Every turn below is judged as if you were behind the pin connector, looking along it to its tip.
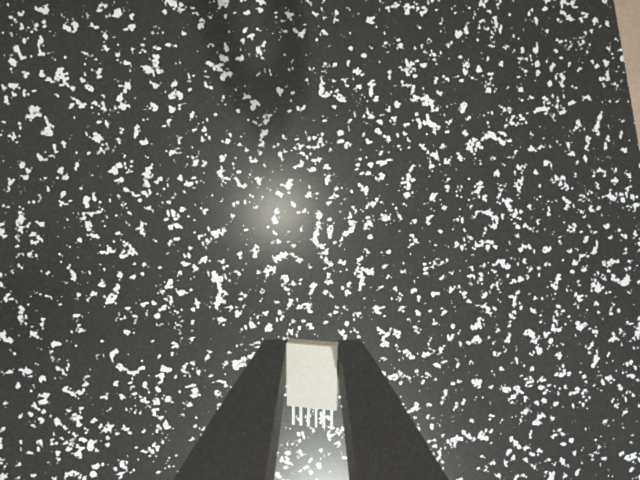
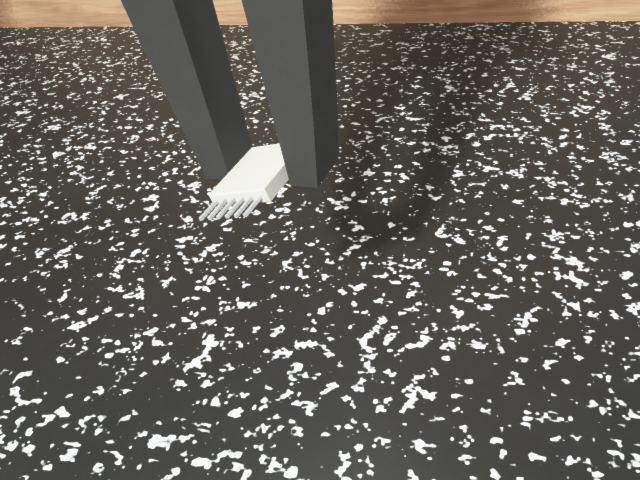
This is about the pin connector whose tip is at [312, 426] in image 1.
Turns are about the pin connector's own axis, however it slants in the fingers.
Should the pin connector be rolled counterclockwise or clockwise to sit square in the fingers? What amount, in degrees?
11° counterclockwise
